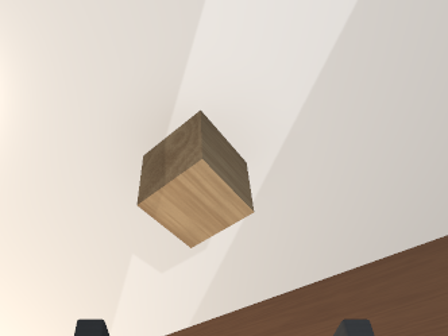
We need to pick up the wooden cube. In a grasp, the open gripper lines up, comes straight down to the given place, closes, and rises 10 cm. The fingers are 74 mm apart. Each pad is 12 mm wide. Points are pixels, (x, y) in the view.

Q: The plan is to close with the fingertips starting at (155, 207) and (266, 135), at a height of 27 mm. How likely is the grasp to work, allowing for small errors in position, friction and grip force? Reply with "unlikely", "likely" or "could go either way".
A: likely
